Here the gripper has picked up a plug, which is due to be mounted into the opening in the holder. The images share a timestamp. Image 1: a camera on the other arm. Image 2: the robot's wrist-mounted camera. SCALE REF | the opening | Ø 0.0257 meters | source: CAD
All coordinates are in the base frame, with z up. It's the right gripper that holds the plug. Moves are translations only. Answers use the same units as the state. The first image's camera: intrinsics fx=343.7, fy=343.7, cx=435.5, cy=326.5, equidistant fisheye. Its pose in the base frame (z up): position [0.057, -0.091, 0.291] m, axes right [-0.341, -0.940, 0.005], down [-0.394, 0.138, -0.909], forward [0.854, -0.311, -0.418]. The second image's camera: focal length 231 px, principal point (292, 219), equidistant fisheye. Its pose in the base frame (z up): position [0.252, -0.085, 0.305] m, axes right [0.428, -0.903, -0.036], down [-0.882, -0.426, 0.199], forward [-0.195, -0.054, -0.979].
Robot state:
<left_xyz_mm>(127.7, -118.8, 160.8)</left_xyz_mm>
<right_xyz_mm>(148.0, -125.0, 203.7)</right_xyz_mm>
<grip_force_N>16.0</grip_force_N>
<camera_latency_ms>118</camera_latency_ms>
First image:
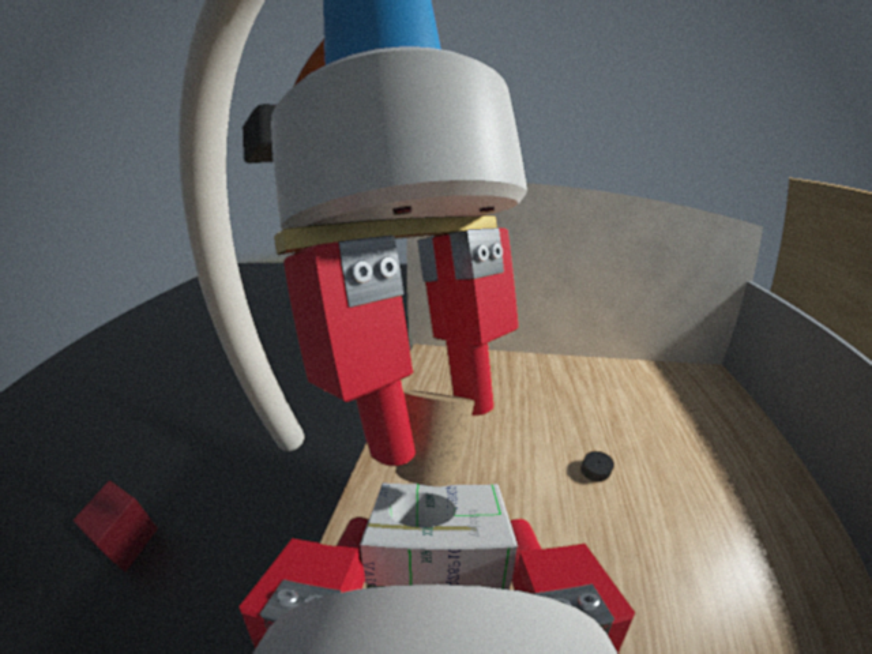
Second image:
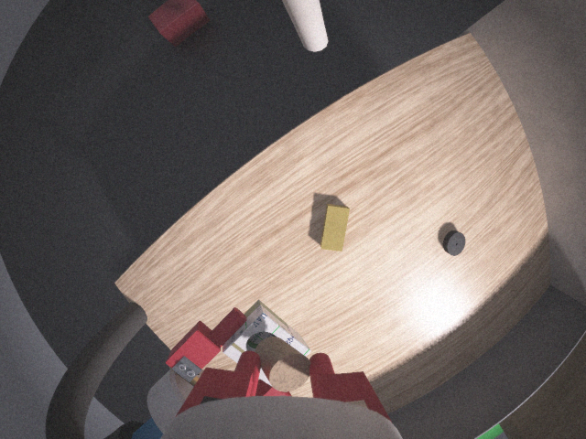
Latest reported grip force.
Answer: 16.0 N

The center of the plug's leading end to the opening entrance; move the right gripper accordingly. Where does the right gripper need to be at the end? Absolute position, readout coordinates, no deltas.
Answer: (140.0, -120.9, 193.9)
